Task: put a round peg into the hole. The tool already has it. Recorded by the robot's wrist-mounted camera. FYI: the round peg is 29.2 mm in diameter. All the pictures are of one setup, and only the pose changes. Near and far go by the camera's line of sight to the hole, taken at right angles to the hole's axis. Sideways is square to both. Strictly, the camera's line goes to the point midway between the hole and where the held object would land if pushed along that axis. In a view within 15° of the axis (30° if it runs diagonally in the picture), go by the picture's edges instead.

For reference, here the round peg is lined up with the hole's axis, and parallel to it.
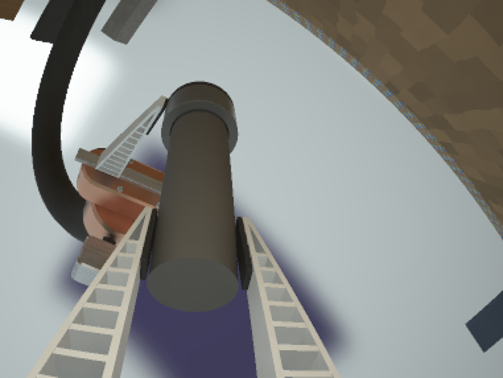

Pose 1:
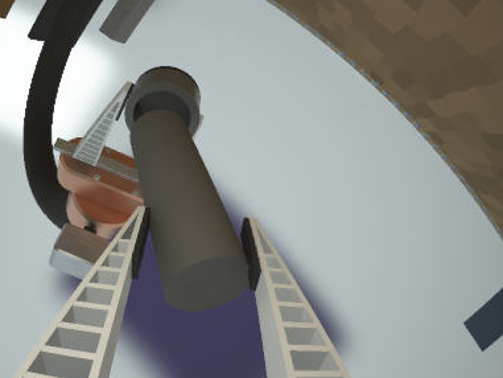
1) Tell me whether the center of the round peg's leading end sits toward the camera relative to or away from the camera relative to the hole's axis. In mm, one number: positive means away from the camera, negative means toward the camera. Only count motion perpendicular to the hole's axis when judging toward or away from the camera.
4
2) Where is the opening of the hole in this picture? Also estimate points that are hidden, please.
[161, 117]

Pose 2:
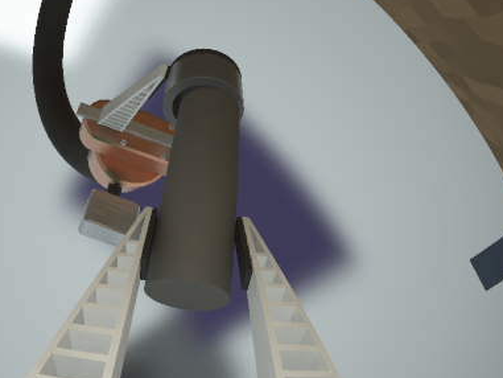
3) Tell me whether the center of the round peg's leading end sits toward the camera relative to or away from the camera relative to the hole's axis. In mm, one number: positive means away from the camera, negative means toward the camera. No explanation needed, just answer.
-1
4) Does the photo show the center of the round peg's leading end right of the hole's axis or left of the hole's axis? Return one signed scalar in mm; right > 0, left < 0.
3
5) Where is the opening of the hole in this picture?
[203, 109]

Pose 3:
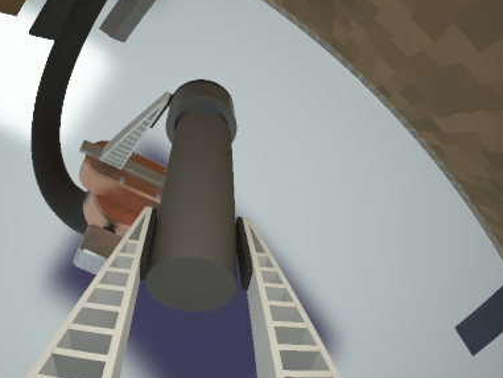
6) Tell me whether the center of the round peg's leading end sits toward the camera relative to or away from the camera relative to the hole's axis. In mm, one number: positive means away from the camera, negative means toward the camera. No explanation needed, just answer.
-5
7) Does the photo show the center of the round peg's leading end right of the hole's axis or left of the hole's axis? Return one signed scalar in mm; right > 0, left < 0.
1
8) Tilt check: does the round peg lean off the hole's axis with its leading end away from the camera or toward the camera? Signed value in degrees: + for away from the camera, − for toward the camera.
0.2
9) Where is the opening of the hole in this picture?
[201, 129]

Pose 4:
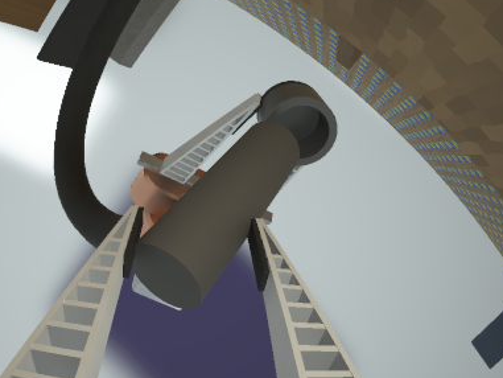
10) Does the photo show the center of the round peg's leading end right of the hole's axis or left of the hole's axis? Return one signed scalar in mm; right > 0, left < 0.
-17
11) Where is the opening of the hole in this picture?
[301, 133]

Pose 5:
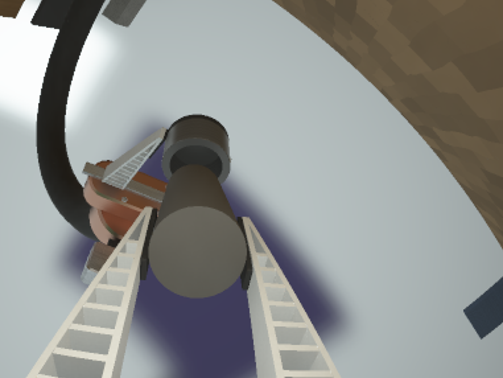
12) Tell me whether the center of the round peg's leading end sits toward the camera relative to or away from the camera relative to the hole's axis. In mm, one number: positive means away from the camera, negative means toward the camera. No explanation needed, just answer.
2
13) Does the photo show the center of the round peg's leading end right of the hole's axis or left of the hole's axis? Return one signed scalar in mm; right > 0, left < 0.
-1
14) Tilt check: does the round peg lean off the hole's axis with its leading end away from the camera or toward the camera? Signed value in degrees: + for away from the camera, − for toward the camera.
30.6
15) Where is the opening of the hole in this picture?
[196, 166]

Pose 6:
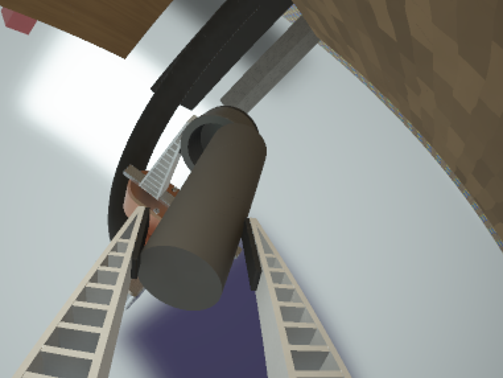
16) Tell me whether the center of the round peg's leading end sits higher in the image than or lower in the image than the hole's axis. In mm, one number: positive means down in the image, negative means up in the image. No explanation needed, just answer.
-5
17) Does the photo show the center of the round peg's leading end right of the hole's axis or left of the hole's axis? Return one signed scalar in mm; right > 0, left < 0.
14
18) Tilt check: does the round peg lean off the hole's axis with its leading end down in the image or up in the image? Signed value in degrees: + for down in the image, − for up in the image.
-8.3
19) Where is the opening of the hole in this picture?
[213, 150]

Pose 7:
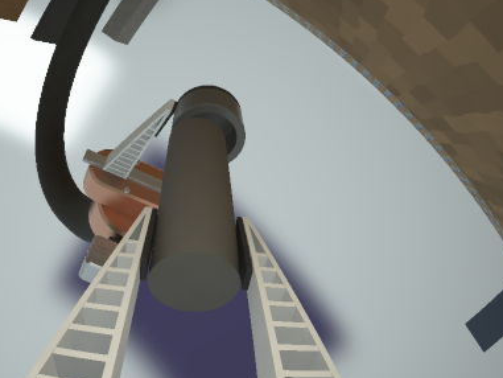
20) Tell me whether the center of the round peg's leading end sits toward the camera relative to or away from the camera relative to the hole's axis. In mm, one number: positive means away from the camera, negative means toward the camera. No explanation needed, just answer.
0
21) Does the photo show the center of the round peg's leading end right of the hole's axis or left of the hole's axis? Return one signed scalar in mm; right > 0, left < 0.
-6
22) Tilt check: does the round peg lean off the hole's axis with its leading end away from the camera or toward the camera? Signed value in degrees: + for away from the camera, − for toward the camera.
3.1
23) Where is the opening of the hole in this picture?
[208, 137]
